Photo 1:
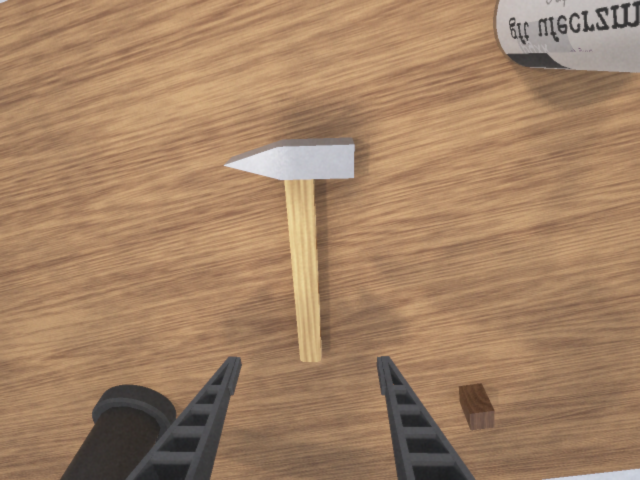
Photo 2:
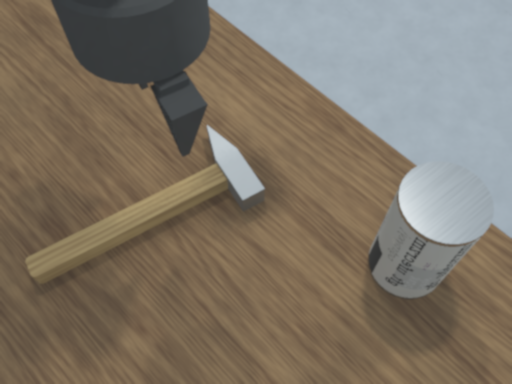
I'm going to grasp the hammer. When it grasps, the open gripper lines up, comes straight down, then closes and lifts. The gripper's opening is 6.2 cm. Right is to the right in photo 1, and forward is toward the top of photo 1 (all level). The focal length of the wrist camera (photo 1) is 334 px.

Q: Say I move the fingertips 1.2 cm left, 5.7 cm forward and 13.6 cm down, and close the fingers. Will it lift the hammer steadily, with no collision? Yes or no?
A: No
